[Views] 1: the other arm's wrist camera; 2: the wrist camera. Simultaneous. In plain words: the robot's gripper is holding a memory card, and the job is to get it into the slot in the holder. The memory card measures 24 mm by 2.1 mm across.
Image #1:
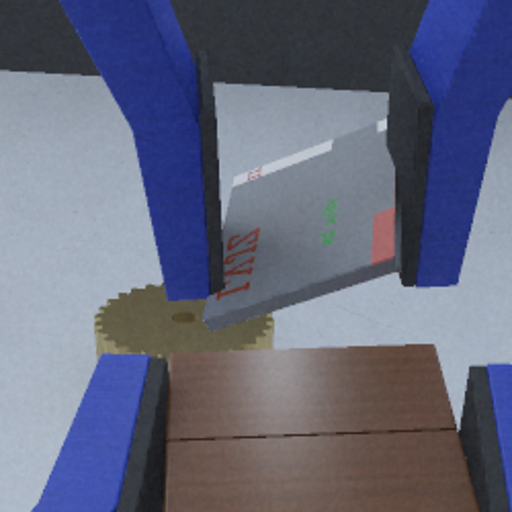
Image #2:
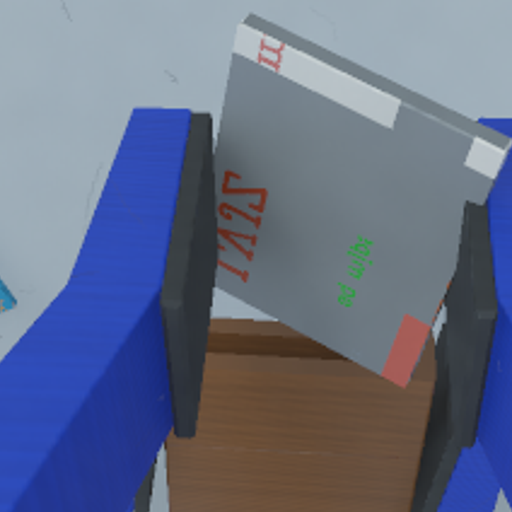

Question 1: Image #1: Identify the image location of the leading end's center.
[298, 296]
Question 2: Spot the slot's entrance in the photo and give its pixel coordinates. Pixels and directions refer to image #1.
[302, 374]
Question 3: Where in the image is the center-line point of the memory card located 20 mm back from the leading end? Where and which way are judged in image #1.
[310, 200]
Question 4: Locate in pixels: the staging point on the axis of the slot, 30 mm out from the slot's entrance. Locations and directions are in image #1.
[286, 231]
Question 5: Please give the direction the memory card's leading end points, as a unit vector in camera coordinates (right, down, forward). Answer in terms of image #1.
[-0.08, 0.73, -0.68]
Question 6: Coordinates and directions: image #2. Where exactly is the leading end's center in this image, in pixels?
[300, 324]
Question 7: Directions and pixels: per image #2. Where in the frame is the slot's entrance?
[298, 347]
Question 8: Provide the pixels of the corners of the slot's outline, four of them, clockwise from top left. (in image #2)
[184, 330], [414, 343], [415, 364], [181, 351]
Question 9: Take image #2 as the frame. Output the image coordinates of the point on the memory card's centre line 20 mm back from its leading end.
[342, 184]
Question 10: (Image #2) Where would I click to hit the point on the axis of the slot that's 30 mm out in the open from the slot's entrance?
[312, 130]
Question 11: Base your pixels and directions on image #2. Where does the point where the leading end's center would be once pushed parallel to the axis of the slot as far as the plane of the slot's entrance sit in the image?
[297, 379]
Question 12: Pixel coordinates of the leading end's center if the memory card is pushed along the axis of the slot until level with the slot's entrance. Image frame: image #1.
[303, 342]
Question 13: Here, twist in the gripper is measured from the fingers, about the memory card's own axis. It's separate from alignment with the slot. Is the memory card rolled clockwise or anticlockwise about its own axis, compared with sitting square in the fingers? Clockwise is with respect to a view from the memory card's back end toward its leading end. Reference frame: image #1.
clockwise
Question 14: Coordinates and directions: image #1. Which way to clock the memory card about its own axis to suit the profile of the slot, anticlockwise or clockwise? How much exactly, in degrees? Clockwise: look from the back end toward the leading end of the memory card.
25 degrees anticlockwise
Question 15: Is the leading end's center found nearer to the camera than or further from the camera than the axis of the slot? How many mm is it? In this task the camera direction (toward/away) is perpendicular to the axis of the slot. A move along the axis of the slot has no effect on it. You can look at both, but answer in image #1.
4 mm nearer
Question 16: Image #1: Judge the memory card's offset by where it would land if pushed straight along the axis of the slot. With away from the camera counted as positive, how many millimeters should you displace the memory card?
4 mm
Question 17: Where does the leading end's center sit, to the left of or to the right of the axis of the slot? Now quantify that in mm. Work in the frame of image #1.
0 mm
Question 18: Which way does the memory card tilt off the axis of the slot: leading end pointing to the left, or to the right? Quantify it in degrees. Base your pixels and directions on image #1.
9 degrees left
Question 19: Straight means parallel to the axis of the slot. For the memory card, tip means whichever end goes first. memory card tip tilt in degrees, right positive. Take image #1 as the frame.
-9
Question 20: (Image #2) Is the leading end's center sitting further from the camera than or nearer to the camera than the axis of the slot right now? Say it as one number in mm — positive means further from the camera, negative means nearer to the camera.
-4
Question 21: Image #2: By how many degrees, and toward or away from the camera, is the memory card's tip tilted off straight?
3 degrees, away from the camera.
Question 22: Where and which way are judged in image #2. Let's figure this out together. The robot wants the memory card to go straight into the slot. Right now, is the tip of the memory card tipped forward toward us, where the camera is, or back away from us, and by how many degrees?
Back away from us, 3 degrees.
